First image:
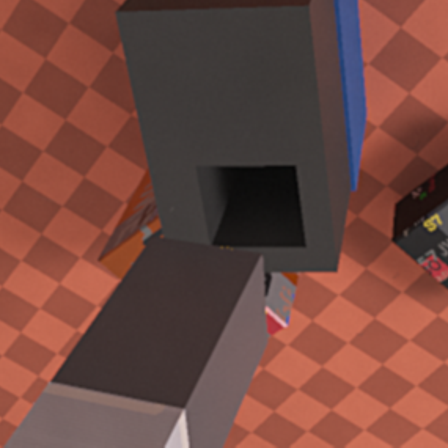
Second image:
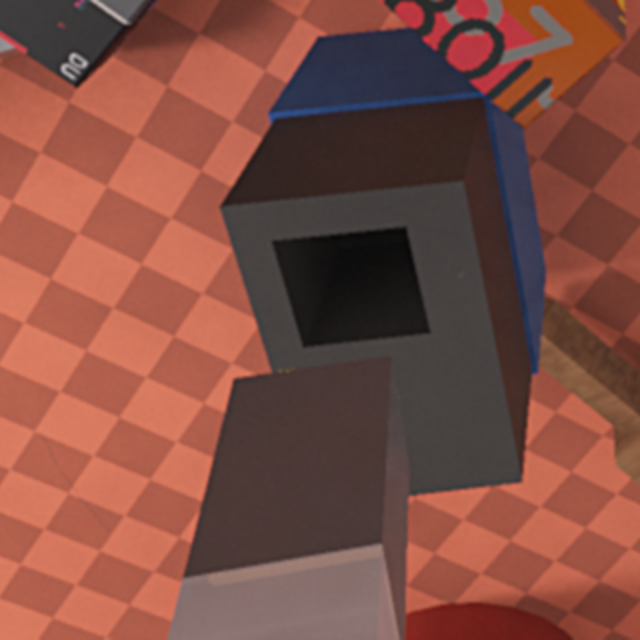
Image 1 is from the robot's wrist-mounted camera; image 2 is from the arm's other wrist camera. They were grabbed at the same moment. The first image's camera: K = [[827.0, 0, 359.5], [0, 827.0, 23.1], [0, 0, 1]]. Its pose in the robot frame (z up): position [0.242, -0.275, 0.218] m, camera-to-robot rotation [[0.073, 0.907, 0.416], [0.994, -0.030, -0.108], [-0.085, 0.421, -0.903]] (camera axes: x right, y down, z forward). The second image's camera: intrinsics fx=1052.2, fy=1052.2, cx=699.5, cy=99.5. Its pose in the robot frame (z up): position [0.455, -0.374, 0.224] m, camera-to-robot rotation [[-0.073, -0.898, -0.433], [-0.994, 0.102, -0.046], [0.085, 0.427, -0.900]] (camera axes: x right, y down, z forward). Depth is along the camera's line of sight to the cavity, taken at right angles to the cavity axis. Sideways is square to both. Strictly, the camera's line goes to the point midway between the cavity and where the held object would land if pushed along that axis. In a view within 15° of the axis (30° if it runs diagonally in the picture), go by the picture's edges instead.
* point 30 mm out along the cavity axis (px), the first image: (219, 306)
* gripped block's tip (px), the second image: (325, 424)
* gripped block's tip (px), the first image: (211, 289)
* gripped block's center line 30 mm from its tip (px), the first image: (137, 423)
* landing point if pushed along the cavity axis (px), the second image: (365, 303)
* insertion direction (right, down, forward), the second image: [-0.09, -0.43, 0.90]
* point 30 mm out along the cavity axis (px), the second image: (309, 410)
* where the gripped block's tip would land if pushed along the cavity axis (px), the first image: (244, 194)
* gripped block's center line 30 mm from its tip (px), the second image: (303, 595)
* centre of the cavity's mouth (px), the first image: (252, 207)

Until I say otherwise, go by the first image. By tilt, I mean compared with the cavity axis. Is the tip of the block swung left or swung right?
It's swung right.

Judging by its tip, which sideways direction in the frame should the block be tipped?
Left

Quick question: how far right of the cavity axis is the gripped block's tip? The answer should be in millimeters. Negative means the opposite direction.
-2.5

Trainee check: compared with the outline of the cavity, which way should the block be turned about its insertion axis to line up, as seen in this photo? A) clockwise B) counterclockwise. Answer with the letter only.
B

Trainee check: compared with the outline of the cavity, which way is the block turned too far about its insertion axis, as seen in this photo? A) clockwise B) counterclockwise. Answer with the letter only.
A
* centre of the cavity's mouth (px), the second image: (353, 288)

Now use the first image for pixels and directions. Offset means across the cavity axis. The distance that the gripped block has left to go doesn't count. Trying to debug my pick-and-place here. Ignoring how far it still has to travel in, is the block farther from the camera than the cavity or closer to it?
Closer
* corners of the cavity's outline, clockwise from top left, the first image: (195, 166), (296, 165), (306, 247), (210, 247)
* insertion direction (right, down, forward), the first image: [0.09, -0.42, 0.90]

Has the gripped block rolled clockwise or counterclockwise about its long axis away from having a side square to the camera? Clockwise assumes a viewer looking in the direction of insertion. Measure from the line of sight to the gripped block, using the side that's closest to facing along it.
counterclockwise
